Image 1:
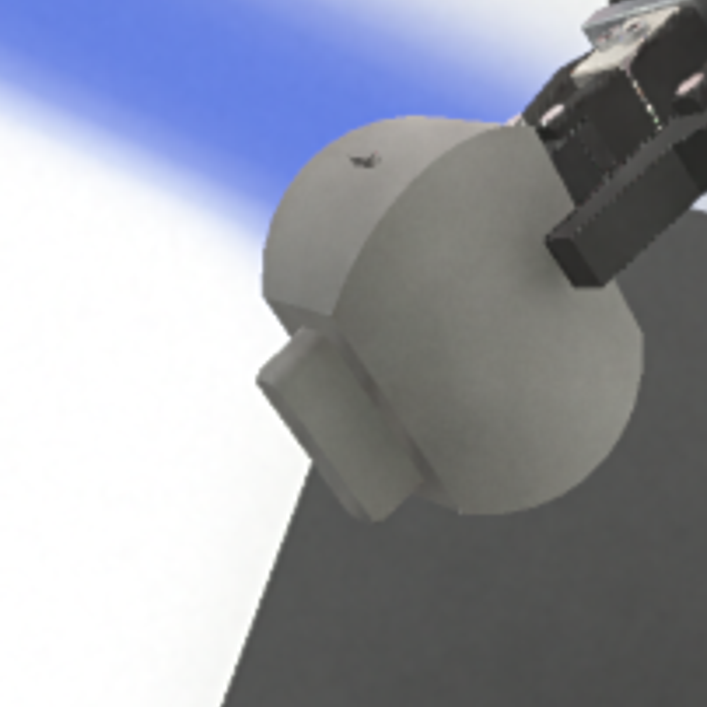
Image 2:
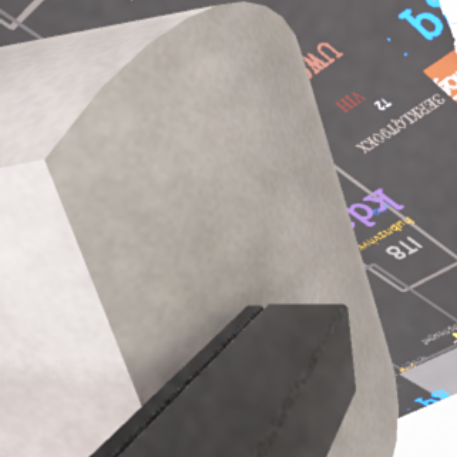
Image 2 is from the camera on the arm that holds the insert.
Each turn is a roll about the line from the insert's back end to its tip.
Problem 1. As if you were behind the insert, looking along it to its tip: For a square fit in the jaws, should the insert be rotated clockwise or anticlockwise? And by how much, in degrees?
11° clockwise
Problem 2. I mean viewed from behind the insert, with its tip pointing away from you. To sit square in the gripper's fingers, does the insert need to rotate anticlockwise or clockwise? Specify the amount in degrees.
11° clockwise
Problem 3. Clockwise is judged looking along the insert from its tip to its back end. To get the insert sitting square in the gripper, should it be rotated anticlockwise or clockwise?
Anticlockwise
